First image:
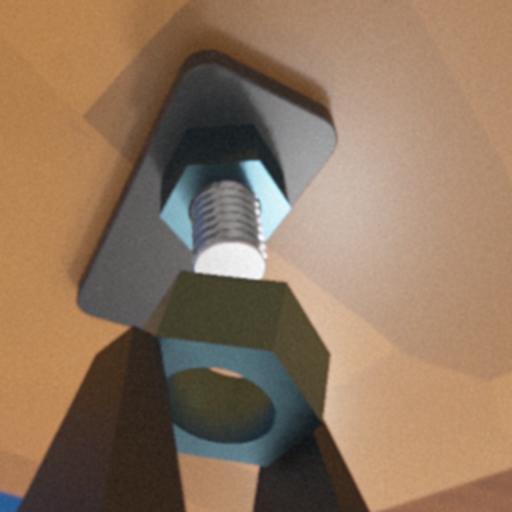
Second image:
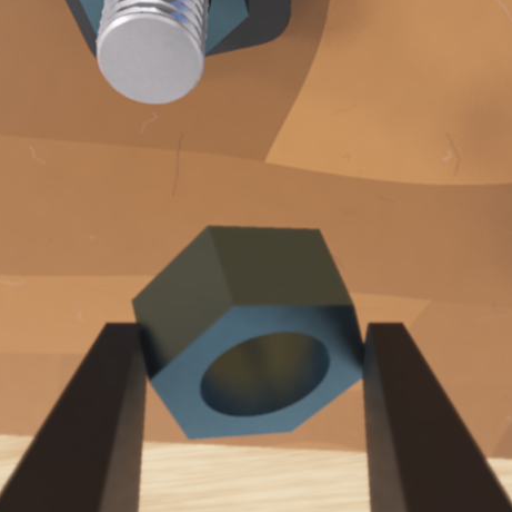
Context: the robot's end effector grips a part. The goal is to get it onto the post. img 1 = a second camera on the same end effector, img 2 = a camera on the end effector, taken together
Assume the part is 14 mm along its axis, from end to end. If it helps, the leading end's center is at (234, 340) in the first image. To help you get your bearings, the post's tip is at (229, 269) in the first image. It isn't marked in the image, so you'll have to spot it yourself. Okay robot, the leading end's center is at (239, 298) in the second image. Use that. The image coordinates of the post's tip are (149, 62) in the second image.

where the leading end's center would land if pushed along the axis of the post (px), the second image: (242, 132)
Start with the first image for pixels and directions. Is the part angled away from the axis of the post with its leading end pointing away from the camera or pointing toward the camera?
away
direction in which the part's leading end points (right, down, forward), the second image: [-0.26, -0.75, 0.61]
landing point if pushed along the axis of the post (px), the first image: (223, 198)
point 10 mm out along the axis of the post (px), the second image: (144, 108)
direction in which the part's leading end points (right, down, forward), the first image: [0.20, -0.75, 0.63]
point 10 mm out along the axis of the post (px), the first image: (232, 305)
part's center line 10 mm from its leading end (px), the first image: (221, 389)
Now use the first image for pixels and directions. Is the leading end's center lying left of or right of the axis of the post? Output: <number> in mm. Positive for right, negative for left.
0
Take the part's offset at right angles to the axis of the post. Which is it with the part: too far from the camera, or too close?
Too close to the camera, 18 mm.
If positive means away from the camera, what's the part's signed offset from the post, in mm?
-18 mm
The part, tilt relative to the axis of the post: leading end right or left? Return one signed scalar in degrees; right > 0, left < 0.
+14
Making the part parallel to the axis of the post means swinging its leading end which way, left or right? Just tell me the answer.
left
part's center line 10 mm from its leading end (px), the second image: (258, 354)
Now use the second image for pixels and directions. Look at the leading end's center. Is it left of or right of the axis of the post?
right
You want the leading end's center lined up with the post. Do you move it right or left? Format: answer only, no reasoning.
left
